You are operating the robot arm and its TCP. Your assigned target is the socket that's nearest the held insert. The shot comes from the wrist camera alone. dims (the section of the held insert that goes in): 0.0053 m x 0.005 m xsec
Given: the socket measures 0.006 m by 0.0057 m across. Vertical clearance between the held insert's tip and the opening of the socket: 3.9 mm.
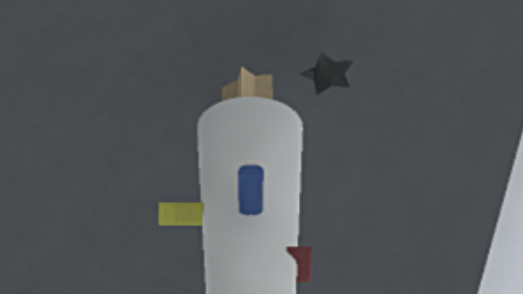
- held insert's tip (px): (249, 86)
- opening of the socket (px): (328, 73)
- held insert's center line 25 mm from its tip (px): (250, 270)
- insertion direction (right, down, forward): [-0.03, -0.78, 0.63]
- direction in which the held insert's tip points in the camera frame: [0.00, -0.76, 0.65]
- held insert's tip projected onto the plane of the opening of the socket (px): (248, 61)
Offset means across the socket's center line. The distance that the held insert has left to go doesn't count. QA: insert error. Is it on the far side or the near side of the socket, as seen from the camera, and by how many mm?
Near side, 3 mm
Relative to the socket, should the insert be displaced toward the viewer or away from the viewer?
Away from the viewer
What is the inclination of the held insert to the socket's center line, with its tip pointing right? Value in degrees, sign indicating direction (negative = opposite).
+2
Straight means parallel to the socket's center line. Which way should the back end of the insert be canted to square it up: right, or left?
It should be canted right.
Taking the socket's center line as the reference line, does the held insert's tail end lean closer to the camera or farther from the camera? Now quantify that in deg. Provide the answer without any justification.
closer, 1°
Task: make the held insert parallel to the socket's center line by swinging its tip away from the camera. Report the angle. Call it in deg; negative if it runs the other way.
-1
